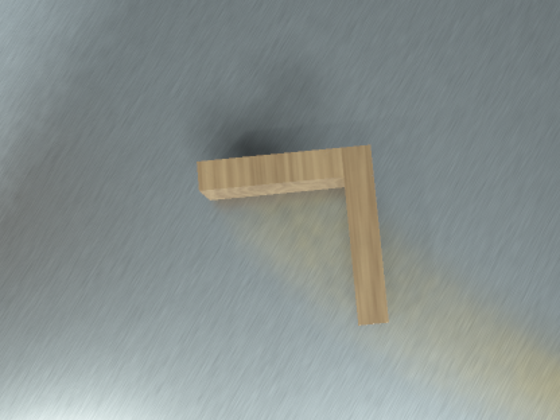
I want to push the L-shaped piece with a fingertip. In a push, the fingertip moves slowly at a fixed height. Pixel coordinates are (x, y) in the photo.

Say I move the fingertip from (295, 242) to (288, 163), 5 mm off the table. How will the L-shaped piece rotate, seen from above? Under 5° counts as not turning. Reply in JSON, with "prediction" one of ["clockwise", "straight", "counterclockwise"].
{"prediction": "clockwise"}

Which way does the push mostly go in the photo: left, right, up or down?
up
